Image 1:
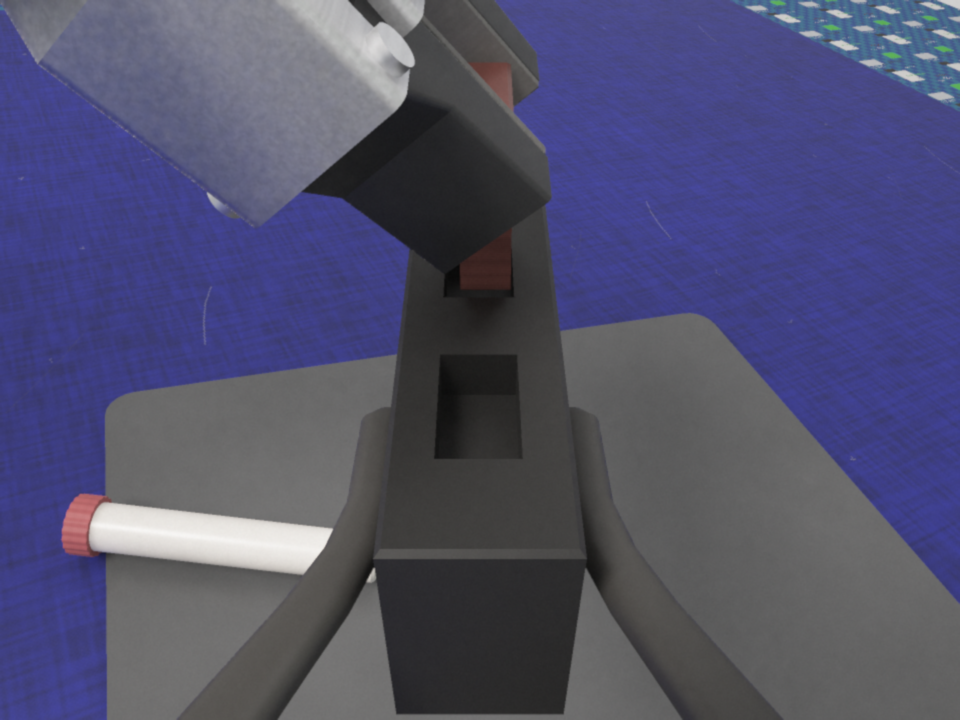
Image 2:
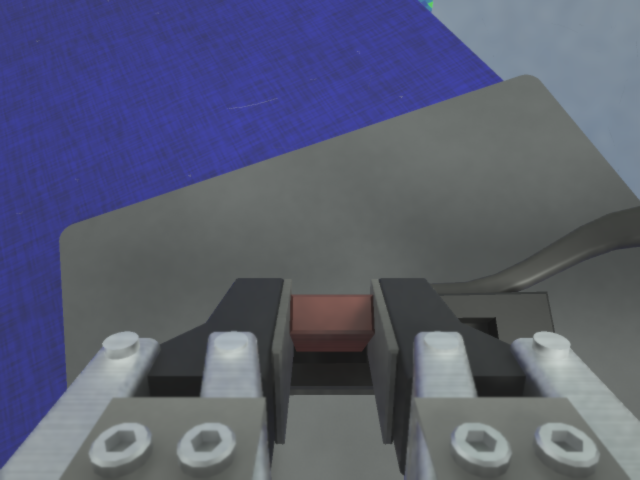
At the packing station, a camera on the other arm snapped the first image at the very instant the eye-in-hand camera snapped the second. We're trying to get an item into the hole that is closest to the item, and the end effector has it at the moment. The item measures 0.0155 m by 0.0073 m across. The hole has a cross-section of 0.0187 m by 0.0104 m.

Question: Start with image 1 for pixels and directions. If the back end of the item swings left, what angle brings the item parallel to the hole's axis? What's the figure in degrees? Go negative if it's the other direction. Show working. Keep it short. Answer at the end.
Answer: Leading end at (485, 258)
10 mm back along its center line: (485, 205)
If it were straight, that would be at (485, 202)
The difference has a component of 0.6 px left
At about 6.86 px/mm, that's 0.6 / 6.86 = 0.1 mm
Its back end leans asin(0.1 / 10) = 1° that way, so its leading end points right
Final answer: -1

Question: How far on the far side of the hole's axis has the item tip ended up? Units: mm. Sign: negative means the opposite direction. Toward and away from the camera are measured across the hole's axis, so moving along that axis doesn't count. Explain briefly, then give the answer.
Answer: Leading end at (485, 258), hole at (478, 261)
Gap along the axis ≈ 0.7 mm
Pushed straight in, it lands at (485, 262)
Its miss has a component of 1.7 px closer to the camera
Scale that way ≈ 3.68 px/mm
Offset = 1.7 / 3.68 = 0.5 mm
Final answer: -0.5

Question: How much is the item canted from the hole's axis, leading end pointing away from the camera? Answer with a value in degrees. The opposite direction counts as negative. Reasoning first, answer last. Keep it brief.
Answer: If it were straight, the item would be seen about 56° from end-on
It's seen about 51° from end-on
Its back end leans 56 - 51 = 5° closer to the camera, so its leading end points farther from the camera
Final answer: 5

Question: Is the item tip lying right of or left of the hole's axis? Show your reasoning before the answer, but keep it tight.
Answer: Leading end at (485, 258), hole at (478, 261)
Gap along the axis ≈ 0.7 mm
Pushed straight in, it lands at (485, 262)
Its miss has a component of 6.5 px right
Scale that way ≈ 6.45 px/mm
Offset = 6.5 / 6.45 = 1.0 mm
Final answer: right
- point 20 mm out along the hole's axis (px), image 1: (478, 141)
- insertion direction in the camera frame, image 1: [0.00, 0.75, 0.66]
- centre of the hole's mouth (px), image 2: (327, 341)
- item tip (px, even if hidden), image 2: (328, 336)
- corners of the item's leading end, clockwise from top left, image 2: (299, 323), (358, 323), (358, 349), (299, 349)
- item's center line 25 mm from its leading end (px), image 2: (331, 316)
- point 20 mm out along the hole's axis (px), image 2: (320, 326)
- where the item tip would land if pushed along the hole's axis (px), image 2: (329, 337)

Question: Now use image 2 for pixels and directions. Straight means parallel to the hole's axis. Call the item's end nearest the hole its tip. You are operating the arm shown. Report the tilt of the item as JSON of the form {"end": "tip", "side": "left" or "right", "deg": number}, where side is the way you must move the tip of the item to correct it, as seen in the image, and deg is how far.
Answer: {"end": "tip", "side": "right", "deg": 5}

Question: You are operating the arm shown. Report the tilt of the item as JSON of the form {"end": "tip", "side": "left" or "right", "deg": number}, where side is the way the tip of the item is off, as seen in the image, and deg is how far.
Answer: {"end": "tip", "side": "left", "deg": 5}
